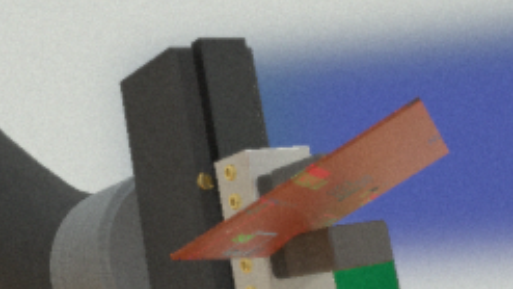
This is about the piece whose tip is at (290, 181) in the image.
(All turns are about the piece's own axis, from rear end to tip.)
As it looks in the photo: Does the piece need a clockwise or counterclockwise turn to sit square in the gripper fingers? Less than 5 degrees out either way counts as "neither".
Clockwise
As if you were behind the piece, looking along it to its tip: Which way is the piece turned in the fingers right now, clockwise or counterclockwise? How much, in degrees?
Clockwise, 21.3 degrees
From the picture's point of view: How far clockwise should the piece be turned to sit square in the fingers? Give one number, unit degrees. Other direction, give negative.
21.3
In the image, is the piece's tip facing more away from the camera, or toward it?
Toward
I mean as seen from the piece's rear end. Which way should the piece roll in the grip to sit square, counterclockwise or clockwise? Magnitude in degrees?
Counterclockwise, 21.3 degrees
